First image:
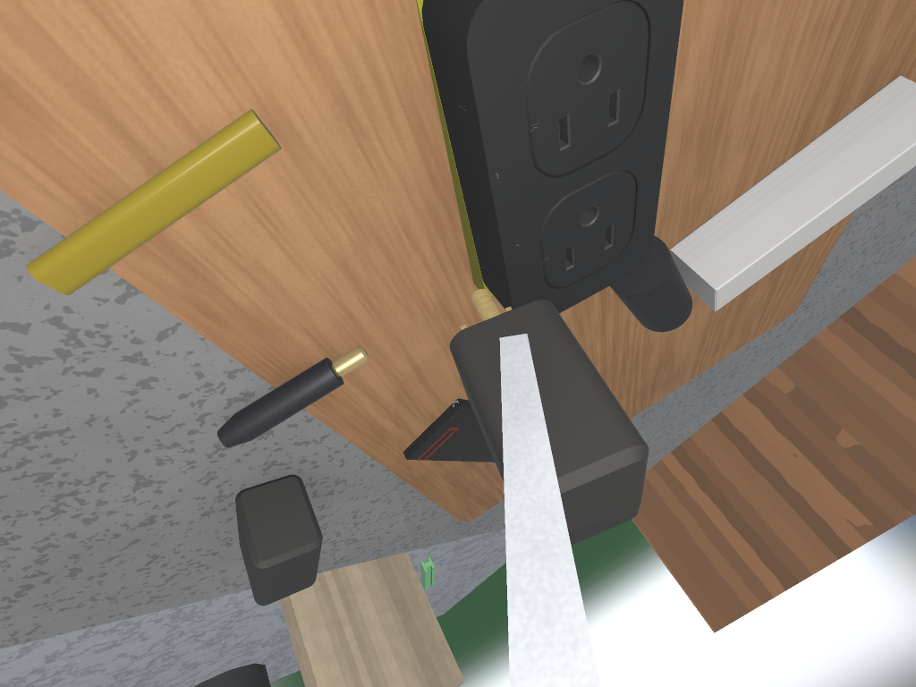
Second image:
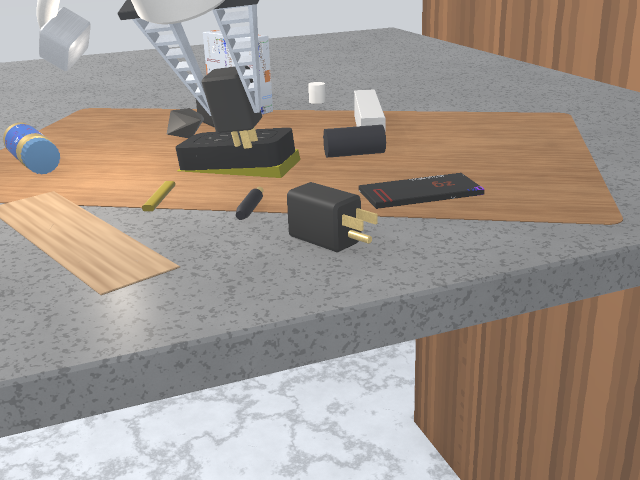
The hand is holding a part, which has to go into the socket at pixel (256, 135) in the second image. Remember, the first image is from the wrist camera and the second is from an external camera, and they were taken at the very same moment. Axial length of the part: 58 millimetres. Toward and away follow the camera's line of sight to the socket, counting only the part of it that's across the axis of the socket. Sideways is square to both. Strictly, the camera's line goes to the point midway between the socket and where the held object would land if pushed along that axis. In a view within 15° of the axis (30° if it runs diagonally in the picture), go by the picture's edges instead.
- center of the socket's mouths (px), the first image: x=589, y=233
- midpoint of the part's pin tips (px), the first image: x=483, y=310
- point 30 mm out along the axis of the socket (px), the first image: x=669, y=302
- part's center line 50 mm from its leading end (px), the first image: x=571, y=477
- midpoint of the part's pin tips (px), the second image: x=245, y=145
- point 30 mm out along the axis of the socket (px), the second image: x=250, y=98
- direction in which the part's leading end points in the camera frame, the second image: [0.20, 0.85, 0.48]
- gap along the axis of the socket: 2 mm
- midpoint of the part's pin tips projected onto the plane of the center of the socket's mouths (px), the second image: x=245, y=147
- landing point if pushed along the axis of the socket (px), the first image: x=479, y=305

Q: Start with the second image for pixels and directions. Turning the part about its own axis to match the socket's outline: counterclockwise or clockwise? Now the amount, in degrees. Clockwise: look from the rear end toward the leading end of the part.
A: 0°

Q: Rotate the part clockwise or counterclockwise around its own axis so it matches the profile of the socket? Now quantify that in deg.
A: 0°

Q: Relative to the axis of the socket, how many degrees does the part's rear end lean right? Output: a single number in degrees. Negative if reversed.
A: -5

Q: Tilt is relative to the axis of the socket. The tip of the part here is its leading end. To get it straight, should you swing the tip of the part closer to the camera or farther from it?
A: closer

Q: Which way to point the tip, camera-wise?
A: Toward the camera.

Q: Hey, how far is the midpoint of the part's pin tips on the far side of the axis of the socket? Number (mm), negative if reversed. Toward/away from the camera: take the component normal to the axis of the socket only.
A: -33

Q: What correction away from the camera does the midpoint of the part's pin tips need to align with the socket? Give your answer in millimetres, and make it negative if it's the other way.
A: +33

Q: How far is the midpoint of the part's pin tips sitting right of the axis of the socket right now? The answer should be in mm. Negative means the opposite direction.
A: -10

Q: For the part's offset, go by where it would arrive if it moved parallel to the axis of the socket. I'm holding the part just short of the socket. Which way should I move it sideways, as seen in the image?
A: Right.
